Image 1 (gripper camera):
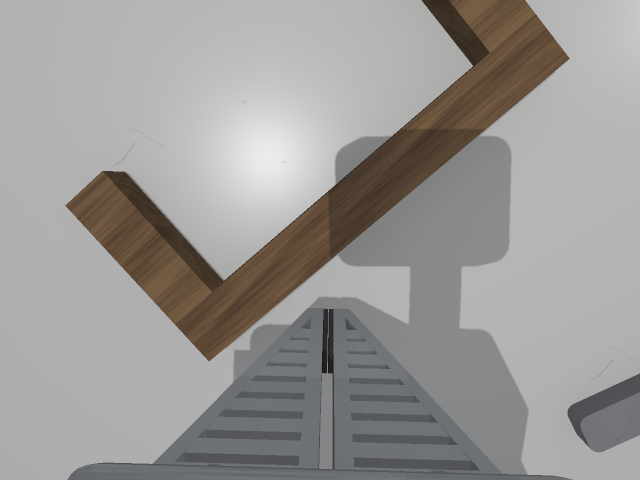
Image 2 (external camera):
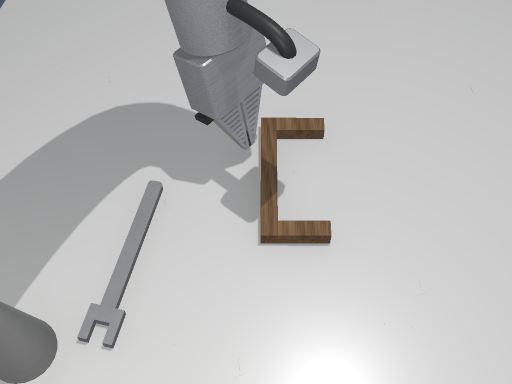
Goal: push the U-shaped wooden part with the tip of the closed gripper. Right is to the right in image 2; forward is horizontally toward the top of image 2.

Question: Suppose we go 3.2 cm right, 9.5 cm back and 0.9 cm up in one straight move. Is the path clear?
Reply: Yes.
